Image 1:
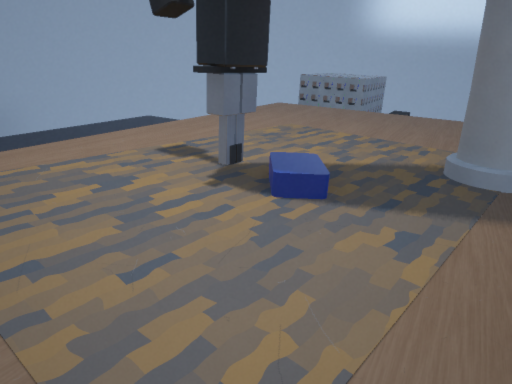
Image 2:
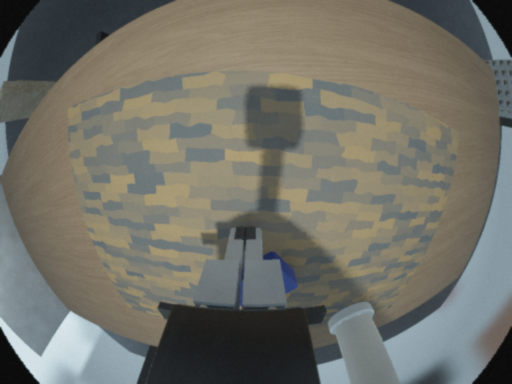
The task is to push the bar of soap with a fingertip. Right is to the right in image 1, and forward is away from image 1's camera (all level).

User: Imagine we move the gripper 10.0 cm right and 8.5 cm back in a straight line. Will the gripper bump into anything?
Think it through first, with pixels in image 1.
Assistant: Path of the gripper's tip: [230, 161] to [344, 193]
Height above the table: 1.1 cm to 1.1 cm
After 3.7 cm, a finger hits the bar of soap at [270, 167].
Answer: Yes
